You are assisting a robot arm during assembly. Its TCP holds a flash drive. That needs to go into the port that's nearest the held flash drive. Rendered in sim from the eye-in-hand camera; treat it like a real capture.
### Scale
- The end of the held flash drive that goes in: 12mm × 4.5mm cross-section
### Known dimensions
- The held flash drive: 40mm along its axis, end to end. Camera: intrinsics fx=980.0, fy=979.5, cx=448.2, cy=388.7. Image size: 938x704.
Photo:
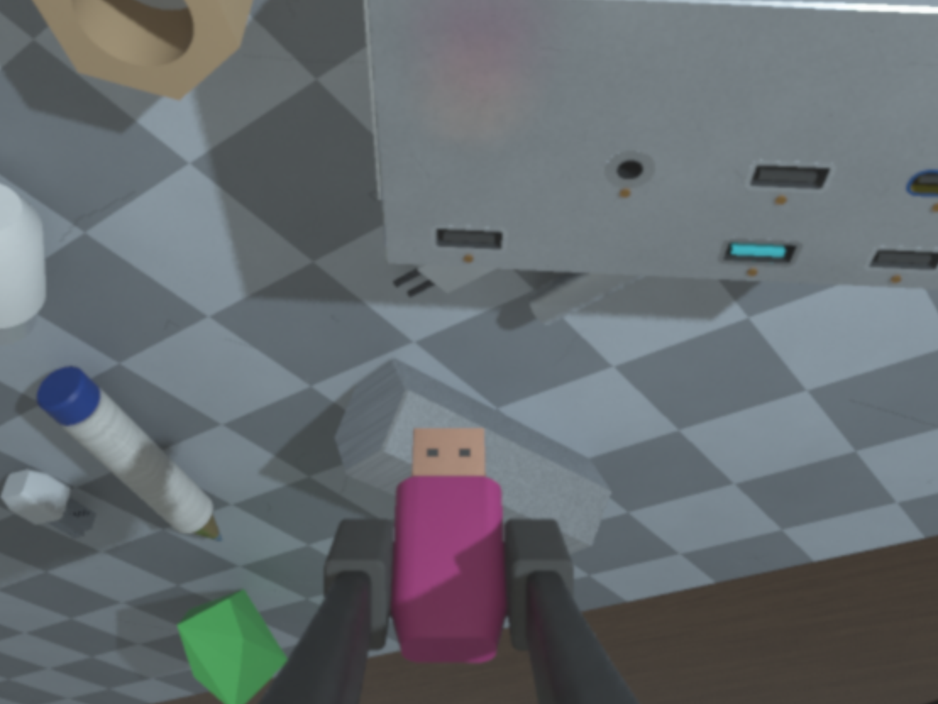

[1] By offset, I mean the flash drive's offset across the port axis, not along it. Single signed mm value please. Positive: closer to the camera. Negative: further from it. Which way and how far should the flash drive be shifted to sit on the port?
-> 6.3
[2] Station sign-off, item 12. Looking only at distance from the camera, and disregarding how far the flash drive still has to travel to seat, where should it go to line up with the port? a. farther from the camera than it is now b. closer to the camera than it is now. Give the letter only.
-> b
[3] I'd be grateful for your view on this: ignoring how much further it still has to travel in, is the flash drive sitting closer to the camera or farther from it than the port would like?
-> farther
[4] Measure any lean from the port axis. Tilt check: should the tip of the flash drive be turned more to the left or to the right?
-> right
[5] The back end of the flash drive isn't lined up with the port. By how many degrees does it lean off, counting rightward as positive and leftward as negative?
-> +3°
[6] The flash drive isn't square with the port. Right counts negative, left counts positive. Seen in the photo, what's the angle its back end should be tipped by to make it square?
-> 3°
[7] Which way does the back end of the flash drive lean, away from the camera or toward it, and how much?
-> Toward the camera, 9 degrees.
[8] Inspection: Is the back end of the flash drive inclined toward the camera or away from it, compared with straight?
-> The back end is inclined 9° toward the camera.
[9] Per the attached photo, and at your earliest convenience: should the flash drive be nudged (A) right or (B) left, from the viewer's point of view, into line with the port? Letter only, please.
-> A
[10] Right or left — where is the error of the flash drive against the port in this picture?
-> Left
